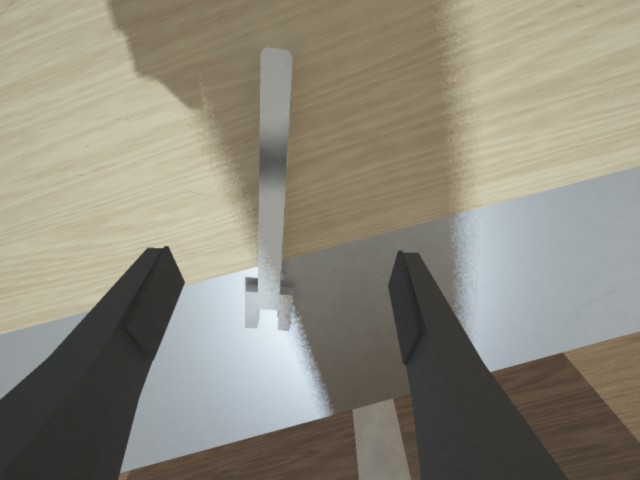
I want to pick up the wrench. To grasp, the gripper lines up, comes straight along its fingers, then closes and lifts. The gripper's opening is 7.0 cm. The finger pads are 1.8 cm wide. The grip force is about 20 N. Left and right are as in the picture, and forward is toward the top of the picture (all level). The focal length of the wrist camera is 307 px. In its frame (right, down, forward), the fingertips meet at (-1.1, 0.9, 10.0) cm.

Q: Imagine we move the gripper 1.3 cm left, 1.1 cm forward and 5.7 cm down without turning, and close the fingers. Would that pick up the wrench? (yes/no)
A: no

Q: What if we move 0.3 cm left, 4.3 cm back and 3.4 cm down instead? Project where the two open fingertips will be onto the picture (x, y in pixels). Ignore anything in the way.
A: (219, 299) and (361, 301)
